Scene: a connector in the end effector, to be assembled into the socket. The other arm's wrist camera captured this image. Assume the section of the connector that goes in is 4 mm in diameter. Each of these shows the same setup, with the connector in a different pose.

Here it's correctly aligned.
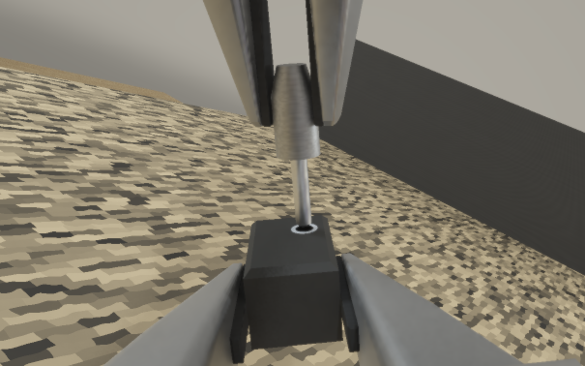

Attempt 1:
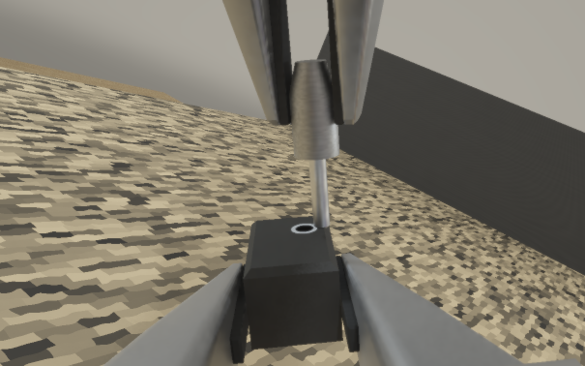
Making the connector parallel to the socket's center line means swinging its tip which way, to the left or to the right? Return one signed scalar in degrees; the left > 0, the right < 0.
0

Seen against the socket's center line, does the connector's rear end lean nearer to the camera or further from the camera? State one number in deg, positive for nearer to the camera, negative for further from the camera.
0

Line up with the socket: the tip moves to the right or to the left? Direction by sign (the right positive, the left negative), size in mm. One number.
-4

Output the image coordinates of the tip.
(322, 226)

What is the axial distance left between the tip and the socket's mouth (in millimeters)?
2

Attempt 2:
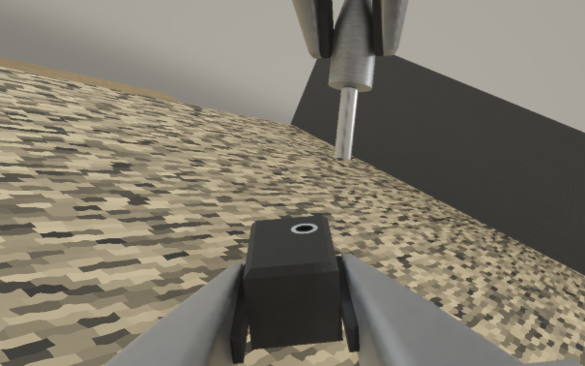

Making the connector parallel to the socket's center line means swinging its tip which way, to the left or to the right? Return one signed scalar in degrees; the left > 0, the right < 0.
-10

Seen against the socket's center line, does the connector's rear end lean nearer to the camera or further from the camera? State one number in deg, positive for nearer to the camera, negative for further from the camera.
-19

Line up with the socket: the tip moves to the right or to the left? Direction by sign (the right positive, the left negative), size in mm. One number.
-10

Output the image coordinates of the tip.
(342, 161)

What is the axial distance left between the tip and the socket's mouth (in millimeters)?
17

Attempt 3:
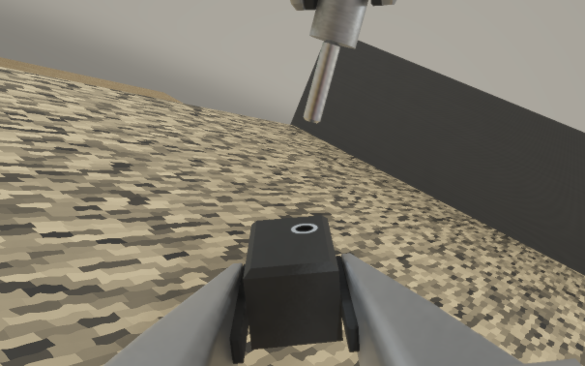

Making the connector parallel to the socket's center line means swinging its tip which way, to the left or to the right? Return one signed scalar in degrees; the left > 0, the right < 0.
-19

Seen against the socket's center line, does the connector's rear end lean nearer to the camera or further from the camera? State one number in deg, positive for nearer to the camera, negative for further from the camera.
-5

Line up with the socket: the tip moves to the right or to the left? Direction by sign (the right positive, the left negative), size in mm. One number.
-4

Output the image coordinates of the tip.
(311, 121)

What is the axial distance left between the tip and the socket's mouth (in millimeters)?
28

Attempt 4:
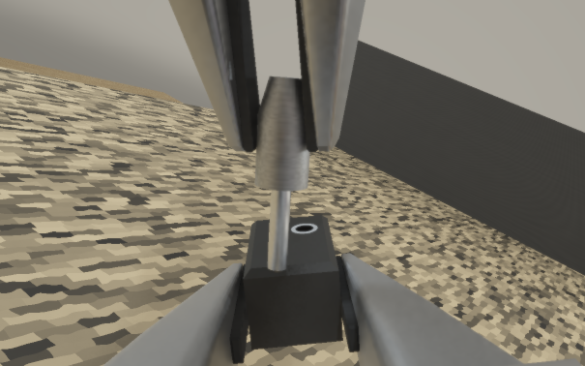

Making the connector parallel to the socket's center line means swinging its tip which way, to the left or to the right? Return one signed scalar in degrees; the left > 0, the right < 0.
-8

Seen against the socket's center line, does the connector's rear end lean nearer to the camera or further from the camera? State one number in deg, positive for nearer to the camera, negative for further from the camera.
-5

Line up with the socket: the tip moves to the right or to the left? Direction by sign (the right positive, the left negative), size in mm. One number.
7

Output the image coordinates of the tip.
(276, 270)

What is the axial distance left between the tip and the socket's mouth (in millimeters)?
1

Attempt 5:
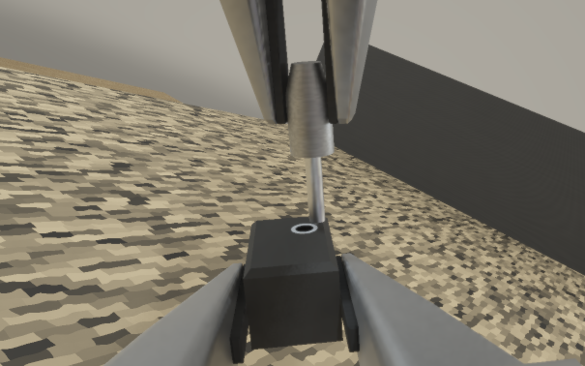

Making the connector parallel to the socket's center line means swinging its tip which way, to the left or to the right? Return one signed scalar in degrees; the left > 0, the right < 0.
0

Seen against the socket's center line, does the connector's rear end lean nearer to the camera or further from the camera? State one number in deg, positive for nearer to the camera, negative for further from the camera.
0

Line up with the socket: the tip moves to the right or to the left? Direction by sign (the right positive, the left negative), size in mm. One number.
-3

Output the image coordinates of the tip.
(317, 222)

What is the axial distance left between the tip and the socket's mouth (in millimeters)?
1

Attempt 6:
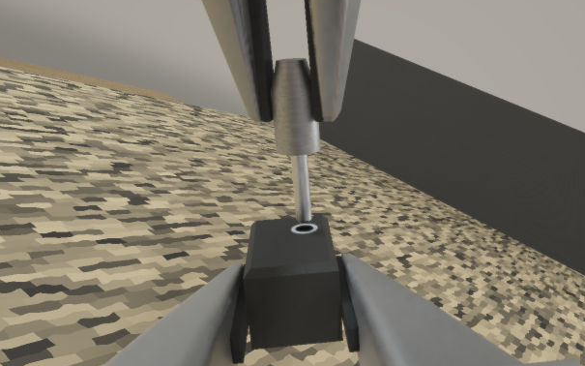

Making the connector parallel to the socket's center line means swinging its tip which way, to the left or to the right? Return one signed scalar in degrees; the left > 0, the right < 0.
0

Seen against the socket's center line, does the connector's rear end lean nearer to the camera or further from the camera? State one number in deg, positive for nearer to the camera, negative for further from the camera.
0

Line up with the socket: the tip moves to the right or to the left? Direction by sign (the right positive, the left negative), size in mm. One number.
0

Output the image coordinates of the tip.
(304, 220)

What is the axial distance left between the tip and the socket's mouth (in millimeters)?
2

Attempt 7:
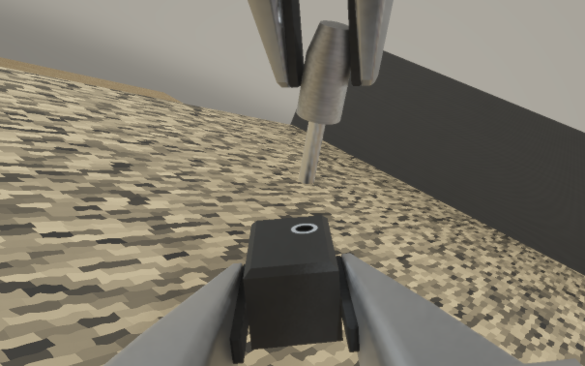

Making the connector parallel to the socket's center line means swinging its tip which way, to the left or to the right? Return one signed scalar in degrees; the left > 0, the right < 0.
-13

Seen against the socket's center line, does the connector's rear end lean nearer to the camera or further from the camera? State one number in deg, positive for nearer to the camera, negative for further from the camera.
12

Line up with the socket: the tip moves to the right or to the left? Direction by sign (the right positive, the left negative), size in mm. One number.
-1

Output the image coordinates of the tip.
(306, 182)

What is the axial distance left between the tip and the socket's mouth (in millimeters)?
11
